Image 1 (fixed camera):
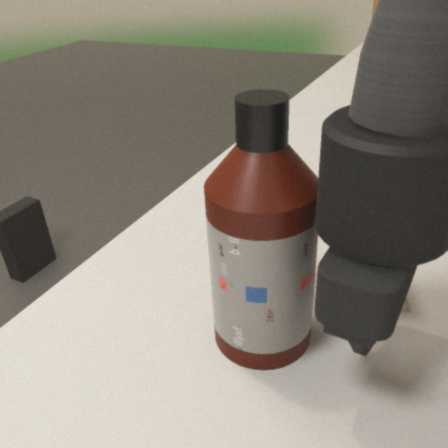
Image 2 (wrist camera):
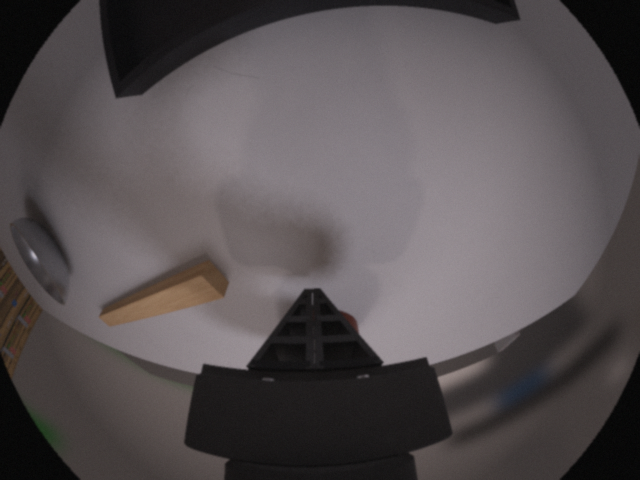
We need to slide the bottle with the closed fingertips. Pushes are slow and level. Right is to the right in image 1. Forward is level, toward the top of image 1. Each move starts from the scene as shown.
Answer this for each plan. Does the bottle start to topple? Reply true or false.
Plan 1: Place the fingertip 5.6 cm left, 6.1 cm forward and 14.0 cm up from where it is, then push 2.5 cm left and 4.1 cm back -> true
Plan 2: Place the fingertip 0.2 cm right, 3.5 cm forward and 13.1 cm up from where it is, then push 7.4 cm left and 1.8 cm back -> true
